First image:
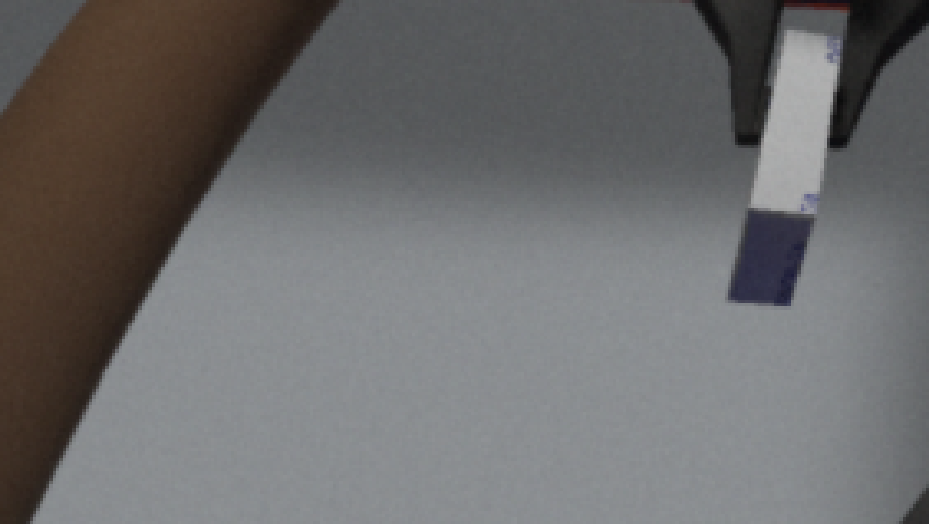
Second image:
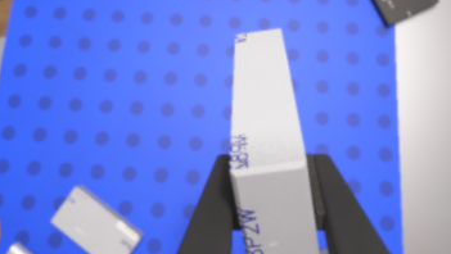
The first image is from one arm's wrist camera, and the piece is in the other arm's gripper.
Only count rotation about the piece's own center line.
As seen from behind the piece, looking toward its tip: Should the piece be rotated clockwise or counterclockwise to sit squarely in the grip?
clockwise
